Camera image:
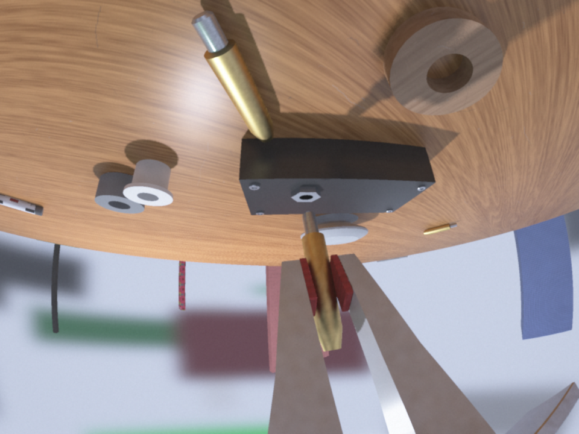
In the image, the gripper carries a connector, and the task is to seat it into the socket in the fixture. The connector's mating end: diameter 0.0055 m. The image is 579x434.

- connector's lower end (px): (308, 213)
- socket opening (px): (306, 197)
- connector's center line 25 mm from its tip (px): (319, 272)
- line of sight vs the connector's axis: 57.0 deg
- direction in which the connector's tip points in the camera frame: [-0.11, -0.82, 0.56]
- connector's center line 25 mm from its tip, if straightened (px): (311, 276)
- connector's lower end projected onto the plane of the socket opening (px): (306, 193)

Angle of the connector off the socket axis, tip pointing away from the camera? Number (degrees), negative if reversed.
16.4

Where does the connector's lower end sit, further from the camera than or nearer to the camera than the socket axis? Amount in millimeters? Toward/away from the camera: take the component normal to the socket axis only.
nearer, 4.1 mm

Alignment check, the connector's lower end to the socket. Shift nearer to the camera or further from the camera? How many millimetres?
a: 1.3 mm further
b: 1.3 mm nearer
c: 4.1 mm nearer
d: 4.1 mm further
d

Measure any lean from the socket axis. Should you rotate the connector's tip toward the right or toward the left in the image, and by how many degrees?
Toward the right, 6.2°

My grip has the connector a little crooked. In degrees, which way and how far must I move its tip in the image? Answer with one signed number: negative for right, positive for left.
-6.2°
